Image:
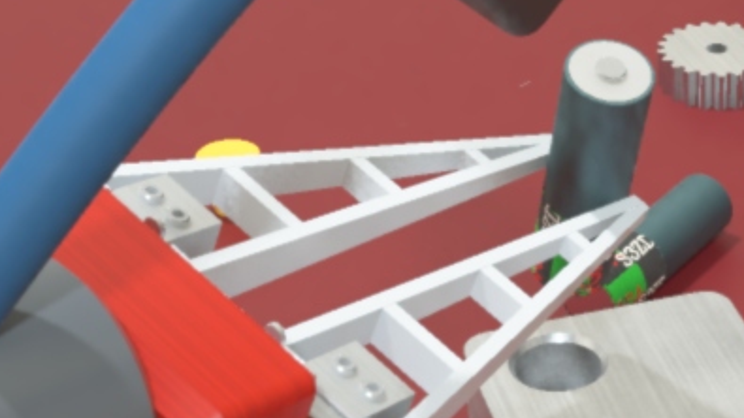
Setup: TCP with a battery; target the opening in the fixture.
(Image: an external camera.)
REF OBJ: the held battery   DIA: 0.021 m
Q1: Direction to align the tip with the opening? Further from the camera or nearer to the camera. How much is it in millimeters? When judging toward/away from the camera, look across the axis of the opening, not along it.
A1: Further, 1 mm
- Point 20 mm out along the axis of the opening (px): [555, 299]
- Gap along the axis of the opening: 31 mm
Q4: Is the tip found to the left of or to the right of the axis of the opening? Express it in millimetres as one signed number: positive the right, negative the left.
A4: 4
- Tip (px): [571, 265]
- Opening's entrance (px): [558, 361]
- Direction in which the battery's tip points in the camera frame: [-0.21, 0.60, 0.77]
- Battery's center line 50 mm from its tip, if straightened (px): [565, 91]
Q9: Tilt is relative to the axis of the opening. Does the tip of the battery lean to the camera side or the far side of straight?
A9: It leans to the far side, by 17°.
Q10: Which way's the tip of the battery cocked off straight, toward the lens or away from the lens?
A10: Away
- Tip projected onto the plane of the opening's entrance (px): [574, 363]
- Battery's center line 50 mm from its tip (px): [598, 131]
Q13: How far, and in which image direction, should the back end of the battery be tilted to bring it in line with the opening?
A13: 8° to the left
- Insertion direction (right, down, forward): [-0.04, 0.81, 0.58]
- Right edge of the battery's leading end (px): [611, 267]
